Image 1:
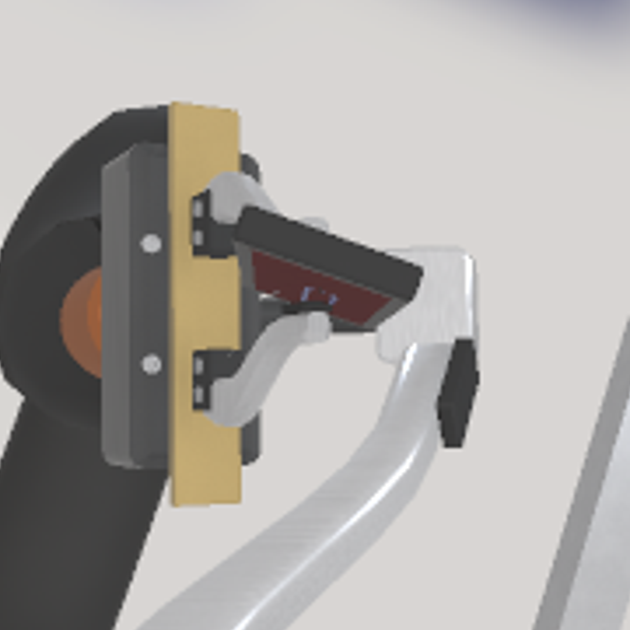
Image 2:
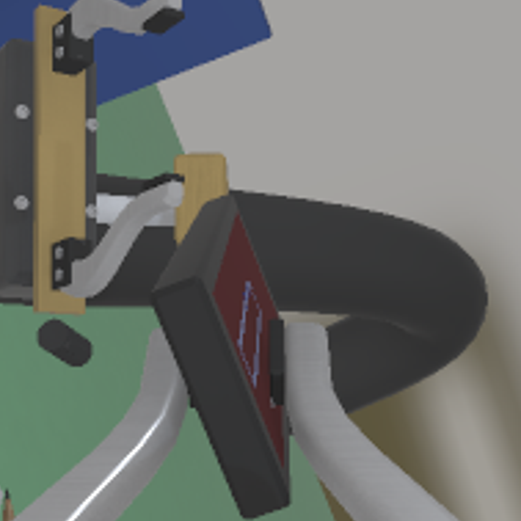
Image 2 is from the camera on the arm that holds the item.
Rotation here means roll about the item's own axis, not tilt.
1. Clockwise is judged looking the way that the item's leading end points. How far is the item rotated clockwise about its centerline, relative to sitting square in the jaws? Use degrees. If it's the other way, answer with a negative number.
-19

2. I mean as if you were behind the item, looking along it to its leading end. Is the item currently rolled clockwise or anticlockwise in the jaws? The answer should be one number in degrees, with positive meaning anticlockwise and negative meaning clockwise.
19
